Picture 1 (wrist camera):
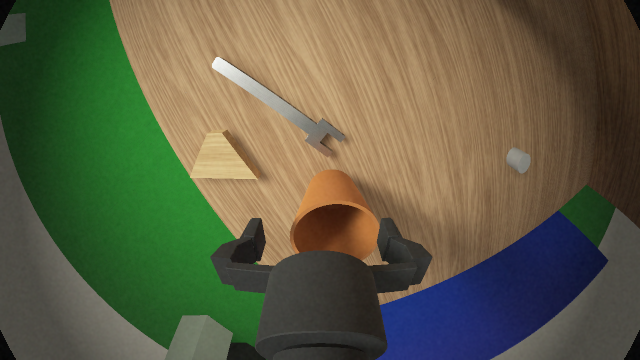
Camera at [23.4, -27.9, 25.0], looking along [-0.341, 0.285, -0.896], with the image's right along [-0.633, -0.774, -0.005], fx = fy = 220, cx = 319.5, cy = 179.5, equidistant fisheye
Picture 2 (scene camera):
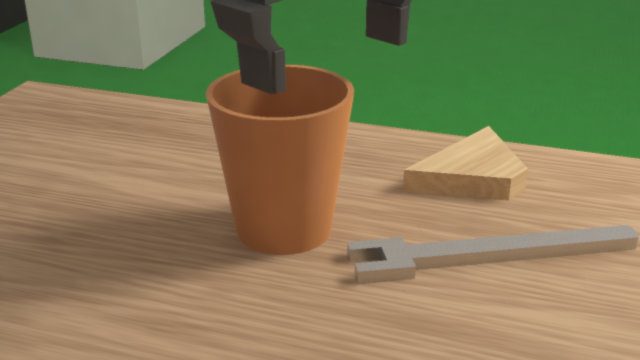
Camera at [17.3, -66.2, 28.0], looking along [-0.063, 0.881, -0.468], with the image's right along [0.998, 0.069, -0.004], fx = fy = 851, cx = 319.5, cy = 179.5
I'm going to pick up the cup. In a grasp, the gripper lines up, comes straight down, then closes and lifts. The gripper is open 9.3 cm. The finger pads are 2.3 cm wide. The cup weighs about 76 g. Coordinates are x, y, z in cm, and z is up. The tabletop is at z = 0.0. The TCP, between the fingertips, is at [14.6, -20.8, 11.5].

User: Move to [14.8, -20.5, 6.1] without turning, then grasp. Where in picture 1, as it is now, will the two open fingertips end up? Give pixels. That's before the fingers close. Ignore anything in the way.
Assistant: [272, 196] and [364, 196]

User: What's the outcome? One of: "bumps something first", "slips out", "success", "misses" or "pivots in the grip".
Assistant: bumps something first

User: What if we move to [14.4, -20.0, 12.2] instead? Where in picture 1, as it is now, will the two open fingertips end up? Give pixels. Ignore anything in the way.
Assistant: [258, 242] and [373, 242]

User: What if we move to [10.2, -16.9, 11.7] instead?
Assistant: [271, 277] and [366, 277]

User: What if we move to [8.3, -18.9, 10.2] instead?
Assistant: [300, 268] and [390, 265]

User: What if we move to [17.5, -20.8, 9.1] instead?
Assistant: [246, 191] and [354, 191]
